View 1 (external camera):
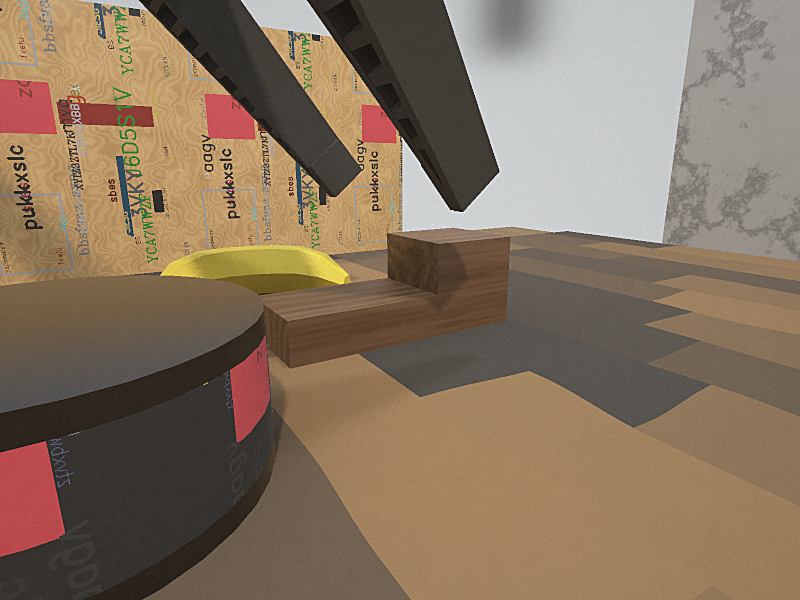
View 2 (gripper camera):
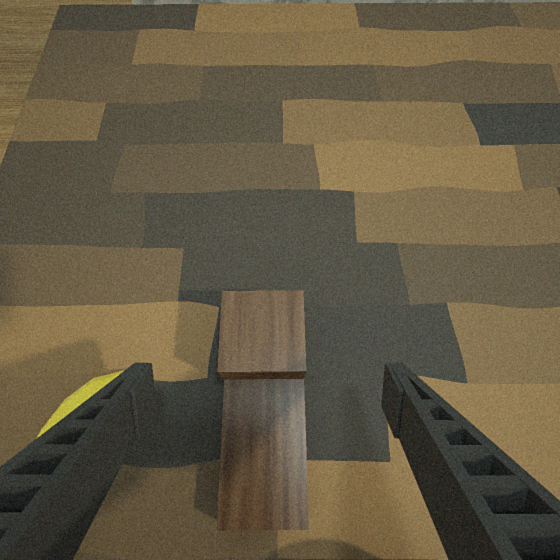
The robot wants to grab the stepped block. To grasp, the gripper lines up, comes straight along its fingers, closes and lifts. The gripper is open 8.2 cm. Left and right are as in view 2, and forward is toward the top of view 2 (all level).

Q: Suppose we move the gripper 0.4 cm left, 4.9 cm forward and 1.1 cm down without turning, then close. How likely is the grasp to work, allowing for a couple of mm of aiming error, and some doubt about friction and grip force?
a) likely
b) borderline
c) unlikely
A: c

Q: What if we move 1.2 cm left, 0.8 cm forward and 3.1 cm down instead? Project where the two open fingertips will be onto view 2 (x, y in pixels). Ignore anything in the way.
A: (151, 375) and (337, 375)

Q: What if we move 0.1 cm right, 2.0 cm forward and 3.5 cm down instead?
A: (186, 350) and (362, 350)

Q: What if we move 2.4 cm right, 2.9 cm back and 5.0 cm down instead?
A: (233, 465) and (415, 466)

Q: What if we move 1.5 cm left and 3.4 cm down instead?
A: (144, 395) and (330, 395)
